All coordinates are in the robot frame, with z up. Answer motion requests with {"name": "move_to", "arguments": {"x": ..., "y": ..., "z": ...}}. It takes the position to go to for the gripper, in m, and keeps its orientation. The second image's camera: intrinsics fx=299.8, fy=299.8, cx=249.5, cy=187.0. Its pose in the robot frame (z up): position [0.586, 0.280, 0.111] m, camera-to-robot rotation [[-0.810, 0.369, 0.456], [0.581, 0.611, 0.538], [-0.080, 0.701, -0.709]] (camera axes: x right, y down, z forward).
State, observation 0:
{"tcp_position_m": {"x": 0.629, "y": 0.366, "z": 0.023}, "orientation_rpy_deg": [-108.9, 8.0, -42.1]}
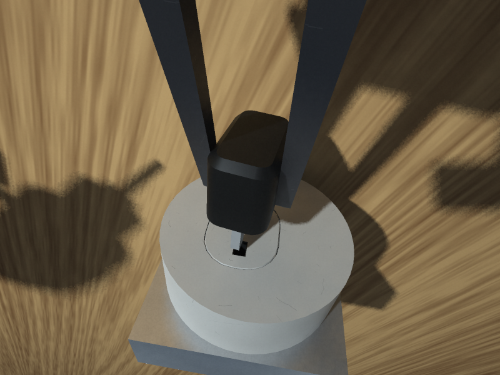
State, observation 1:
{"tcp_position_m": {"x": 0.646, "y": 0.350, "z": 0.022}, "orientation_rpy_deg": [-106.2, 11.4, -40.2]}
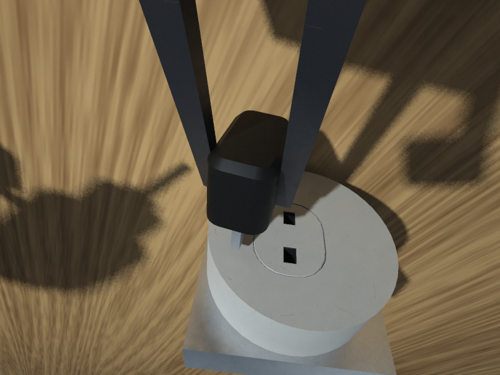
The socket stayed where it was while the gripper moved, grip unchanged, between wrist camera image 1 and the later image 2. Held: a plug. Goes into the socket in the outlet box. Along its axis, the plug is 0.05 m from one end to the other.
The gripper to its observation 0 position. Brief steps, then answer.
Now at {"x": 0.646, "y": 0.350, "z": 0.022}
Move by {"x": -0.017, "y": 0.016, "z": 0.001}
x: 0.646 - 0.017 = 0.629
y: 0.350 + 0.016 = 0.366
z: 0.022 + 0.001 = 0.023
Answer: {"name": "move_to", "arguments": {"x": 0.629, "y": 0.366, "z": 0.023}}
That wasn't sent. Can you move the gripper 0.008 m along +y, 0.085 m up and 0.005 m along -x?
{"name": "move_to", "arguments": {"x": 0.641, "y": 0.358, "z": 0.107}}
